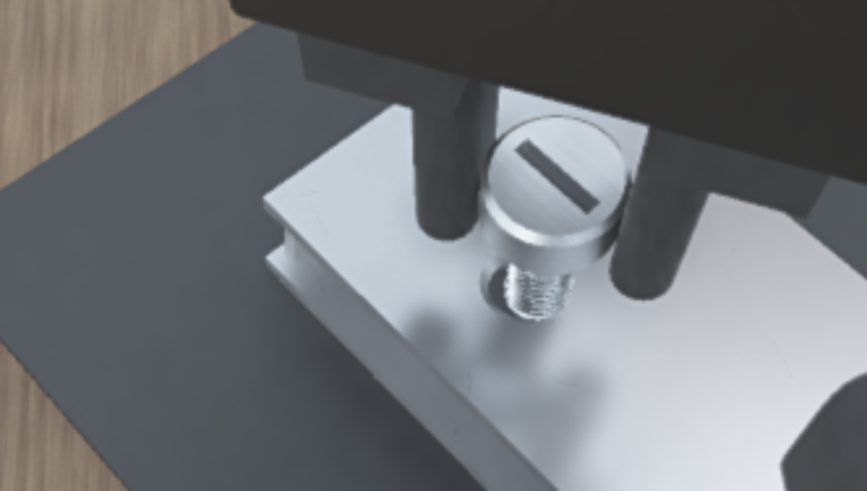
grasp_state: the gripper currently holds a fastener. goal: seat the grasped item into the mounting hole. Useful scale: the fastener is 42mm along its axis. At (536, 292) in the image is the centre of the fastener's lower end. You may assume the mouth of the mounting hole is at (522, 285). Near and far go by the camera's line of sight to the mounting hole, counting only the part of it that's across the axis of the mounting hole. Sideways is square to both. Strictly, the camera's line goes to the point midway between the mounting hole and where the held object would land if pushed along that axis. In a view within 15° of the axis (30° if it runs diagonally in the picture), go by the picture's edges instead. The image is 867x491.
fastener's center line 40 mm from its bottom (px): (555, 182)
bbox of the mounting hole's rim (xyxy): [489, 256, 555, 313]
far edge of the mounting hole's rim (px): (531, 258)
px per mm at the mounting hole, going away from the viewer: 4.6
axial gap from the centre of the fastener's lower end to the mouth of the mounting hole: 1.8 mm
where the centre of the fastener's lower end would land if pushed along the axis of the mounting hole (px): (535, 296)
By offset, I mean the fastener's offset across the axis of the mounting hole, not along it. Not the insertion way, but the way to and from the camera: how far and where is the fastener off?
1.7 mm too close to the camera
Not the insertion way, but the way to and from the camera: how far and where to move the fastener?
1.7 mm farther from the camera
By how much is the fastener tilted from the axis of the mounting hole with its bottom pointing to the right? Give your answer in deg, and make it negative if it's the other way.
+4.1
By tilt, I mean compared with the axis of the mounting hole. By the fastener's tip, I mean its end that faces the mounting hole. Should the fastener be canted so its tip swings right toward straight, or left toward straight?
Left
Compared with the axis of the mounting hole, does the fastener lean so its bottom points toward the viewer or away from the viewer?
away
